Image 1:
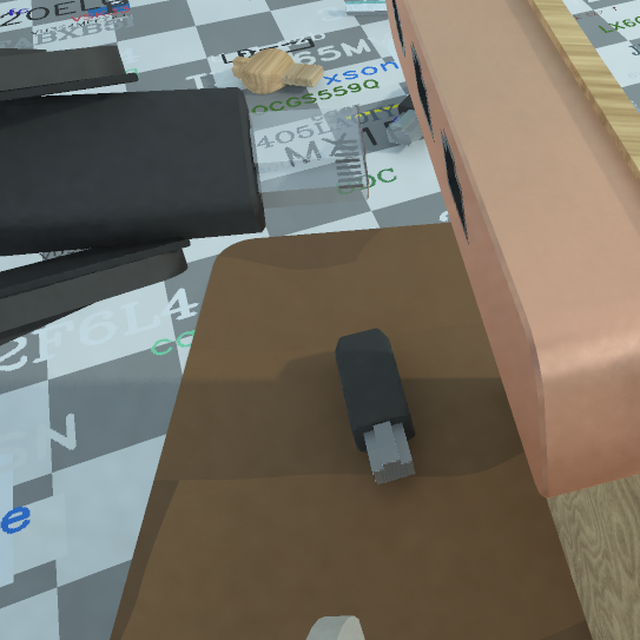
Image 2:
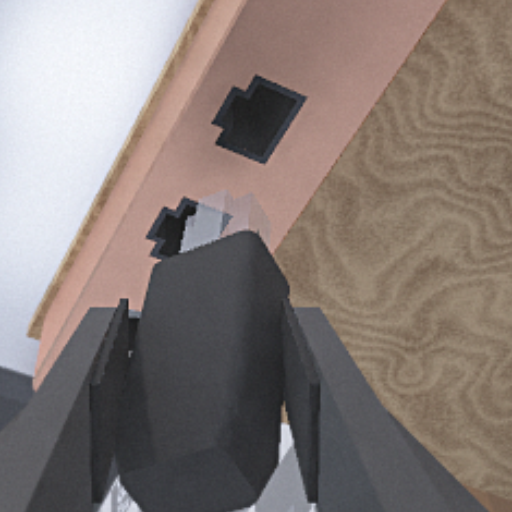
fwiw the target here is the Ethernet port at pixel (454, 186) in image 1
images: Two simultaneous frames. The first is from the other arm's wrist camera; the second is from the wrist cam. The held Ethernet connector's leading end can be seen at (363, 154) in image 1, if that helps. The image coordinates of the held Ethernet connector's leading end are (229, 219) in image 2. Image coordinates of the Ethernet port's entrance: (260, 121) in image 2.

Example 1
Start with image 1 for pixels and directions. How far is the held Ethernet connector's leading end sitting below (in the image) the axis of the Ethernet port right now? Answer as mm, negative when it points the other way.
-6.5

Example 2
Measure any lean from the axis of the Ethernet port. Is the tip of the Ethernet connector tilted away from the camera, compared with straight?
Yes

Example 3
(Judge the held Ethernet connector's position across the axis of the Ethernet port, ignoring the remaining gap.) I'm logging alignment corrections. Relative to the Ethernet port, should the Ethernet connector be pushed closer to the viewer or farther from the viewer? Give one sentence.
It should be pushed closer to the viewer.

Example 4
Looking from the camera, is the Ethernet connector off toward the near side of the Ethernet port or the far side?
Far side

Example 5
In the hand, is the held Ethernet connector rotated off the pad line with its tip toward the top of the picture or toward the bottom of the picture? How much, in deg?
Down, 6.0°

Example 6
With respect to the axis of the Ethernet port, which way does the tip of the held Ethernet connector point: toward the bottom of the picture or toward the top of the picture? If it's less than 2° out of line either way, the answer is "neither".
Down

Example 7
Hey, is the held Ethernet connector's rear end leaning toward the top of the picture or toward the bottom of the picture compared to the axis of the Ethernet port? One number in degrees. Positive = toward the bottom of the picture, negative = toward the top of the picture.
-5.6

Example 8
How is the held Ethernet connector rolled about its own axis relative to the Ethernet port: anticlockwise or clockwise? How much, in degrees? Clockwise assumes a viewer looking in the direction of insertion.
Clockwise, 35.4°

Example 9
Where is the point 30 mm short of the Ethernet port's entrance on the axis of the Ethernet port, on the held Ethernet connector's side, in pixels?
(228, 227)

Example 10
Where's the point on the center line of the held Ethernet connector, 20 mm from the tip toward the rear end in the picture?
(216, 164)

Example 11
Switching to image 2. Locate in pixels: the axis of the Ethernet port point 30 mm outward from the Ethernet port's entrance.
(269, 236)

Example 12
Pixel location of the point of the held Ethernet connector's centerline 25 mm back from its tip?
(214, 321)

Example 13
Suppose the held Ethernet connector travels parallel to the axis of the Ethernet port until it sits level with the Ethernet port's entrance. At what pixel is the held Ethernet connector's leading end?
(228, 179)

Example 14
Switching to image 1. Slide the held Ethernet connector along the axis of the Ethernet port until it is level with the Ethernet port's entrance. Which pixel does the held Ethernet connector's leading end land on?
(438, 141)
